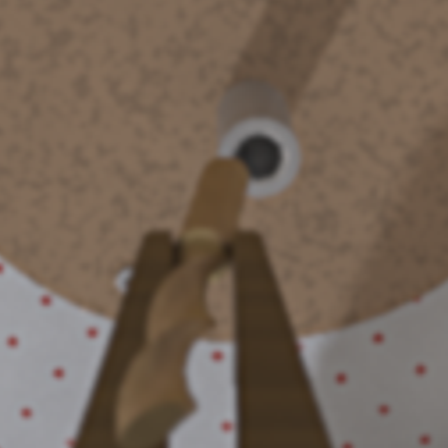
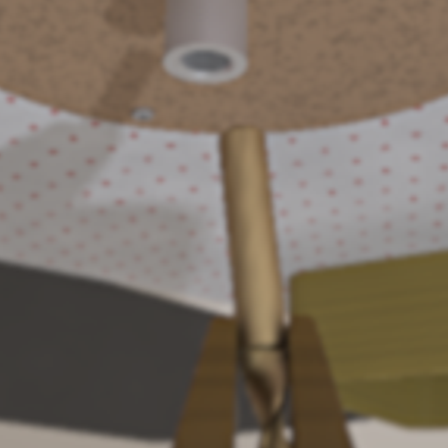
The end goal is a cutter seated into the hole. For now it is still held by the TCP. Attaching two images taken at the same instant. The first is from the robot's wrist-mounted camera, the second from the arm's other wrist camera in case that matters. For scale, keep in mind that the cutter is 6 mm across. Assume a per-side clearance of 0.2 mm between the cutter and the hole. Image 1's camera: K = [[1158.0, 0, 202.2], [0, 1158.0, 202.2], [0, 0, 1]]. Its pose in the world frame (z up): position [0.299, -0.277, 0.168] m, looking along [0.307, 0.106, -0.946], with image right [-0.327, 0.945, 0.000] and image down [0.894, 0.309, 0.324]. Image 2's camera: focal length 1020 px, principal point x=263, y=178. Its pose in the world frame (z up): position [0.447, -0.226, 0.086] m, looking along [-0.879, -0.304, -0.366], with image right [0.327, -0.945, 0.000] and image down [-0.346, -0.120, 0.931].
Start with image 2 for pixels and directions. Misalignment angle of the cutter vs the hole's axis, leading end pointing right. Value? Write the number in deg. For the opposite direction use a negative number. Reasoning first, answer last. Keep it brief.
Leading end at x=240, y=133
30 mm back along its center line: x=266, y=377
If it were straight, that would be at x=238, y=378
The difference has a component of 28.1 px right
At about 8.91 px/mm, that's 28.1 / 8.91 = 3.2 mm
Its tail end leans asin(3.2 / 30) = 6° that way, so its leading end points left
So: -6
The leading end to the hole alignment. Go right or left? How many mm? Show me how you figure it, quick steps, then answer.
Leading end at x=240, y=133, hole at x=205, y=64
Gap along the axis ≈ 9.4 mm
Pushed straight in, it lands at x=241, y=65
Its miss has a component of 36.2 px right
Scale that way ≈ 7.94 px/mm
Offset = 36.2 / 7.94 = 4.6 mm
So: 4.6 mm left
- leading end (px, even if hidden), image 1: x=225, y=178
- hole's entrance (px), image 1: x=259, y=158
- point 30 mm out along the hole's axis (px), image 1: x=272, y=241
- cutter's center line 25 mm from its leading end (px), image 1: x=203, y=250
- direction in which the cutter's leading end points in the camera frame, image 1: [0.10, -0.31, 0.94]
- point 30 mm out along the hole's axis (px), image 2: x=199, y=296
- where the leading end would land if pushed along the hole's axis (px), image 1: x=223, y=155
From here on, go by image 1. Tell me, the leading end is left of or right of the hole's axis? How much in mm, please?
4.5 mm left
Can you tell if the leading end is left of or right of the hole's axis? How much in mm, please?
4.5 mm left
